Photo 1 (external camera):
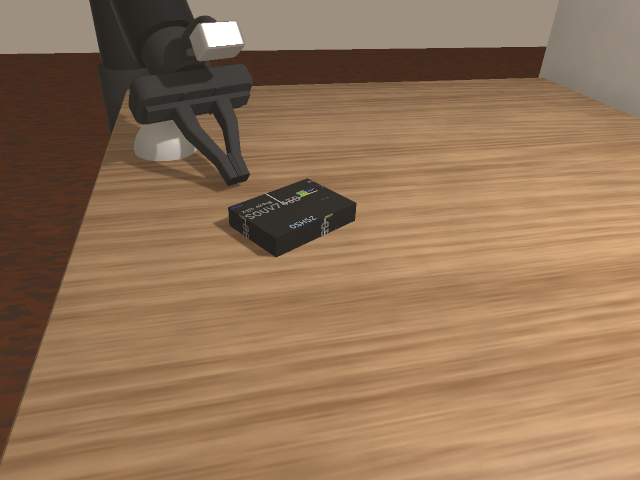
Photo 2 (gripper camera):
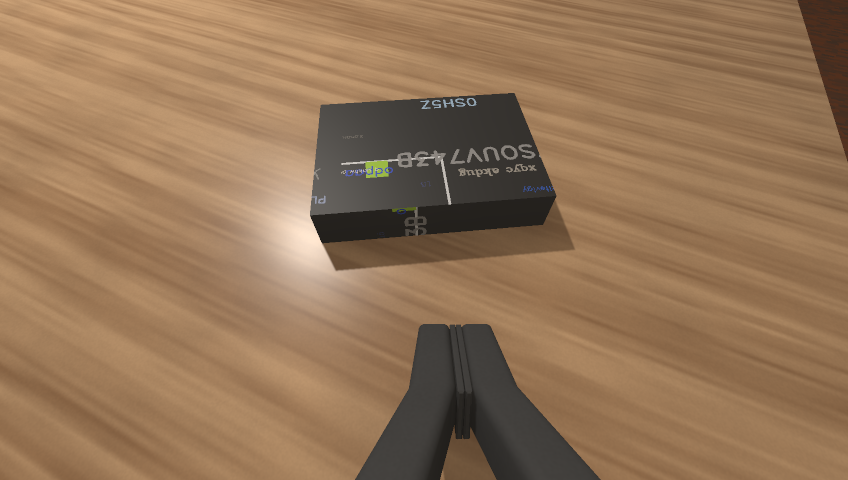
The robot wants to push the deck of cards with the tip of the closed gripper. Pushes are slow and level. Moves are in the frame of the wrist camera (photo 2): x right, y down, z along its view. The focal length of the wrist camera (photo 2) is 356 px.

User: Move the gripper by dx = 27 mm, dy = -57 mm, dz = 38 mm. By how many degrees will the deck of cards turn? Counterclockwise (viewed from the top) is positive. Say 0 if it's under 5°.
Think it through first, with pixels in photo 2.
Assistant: The push goes from [454, 344] to [514, 175].
In photo 2, it goes mostly up.
The center of mass is at [426, 161]. Projected to the push's height, it's at [426, 156].
The push's line passes right of the center of mass.
Pushing up, right of the center of mass, turns it counterclockwise.
Answer: 23
